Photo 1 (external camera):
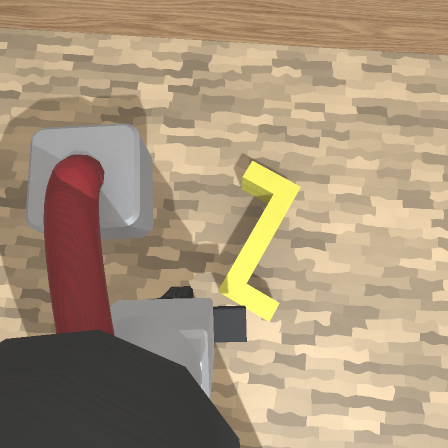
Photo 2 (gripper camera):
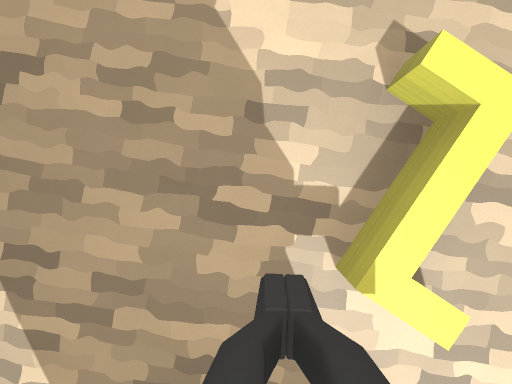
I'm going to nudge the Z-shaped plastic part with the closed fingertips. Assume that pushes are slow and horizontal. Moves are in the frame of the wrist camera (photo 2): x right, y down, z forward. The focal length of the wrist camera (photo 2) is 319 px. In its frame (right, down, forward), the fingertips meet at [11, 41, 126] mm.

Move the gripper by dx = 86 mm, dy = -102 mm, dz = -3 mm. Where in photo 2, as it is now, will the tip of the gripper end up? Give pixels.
[508, 32]

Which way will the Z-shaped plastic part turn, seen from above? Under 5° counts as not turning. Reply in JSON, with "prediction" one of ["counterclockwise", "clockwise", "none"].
{"prediction": "clockwise"}

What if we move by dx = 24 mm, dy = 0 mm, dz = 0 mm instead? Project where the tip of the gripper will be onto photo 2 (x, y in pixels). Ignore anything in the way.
[343, 295]
